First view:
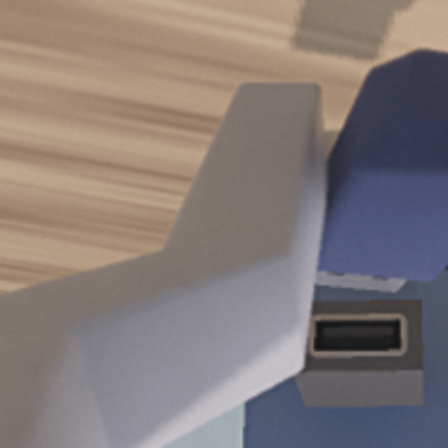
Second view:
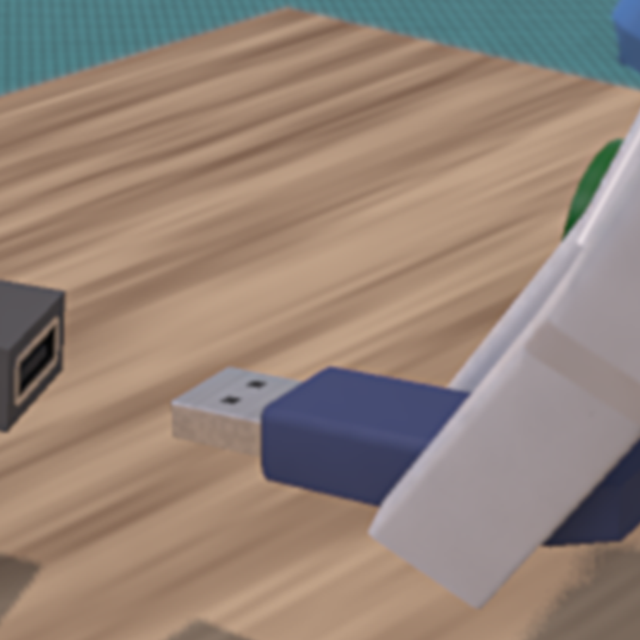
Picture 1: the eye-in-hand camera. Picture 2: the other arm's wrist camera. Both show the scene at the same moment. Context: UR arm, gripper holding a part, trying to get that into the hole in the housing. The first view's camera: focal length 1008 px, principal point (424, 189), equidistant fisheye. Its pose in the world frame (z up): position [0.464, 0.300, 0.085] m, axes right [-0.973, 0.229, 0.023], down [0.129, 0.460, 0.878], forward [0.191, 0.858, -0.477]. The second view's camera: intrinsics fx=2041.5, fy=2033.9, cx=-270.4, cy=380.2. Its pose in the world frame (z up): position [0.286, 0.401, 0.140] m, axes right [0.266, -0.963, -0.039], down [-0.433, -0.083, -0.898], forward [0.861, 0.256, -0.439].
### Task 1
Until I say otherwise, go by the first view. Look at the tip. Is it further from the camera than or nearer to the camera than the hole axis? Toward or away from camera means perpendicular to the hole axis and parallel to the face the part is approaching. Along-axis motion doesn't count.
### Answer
Further
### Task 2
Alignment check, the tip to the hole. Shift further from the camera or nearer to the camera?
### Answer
Nearer
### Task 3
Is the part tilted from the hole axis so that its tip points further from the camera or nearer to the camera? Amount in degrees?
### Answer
Further, 9 deg
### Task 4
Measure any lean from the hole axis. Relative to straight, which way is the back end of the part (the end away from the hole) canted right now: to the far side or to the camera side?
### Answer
Camera side
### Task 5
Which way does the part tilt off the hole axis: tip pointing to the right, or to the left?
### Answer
Left
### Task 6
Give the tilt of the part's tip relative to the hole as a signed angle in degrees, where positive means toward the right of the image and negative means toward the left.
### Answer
-14°
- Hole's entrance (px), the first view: (357, 335)
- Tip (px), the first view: (350, 270)
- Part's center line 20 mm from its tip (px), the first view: (388, 215)
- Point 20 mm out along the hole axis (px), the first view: (347, 278)
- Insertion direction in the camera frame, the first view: [0.00, 0.48, 0.88]
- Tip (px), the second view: (200, 401)
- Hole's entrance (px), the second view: (37, 360)
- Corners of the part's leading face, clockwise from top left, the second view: (169, 401), (228, 365), (229, 401), (171, 438)
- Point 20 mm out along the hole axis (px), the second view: (204, 391)
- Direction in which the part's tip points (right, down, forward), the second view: [-0.71, -0.18, 0.68]
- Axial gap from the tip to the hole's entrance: 1.97 cm
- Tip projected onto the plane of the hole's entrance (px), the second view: (36, 370)
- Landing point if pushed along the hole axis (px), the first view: (359, 327)
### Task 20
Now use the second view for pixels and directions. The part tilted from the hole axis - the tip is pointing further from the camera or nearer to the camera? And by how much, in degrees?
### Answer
Further, 17 deg
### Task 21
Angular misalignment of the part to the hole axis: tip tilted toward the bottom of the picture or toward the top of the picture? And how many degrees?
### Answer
Up, 1 deg
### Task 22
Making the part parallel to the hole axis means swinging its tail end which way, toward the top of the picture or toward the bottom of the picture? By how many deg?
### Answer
Up, 1 deg
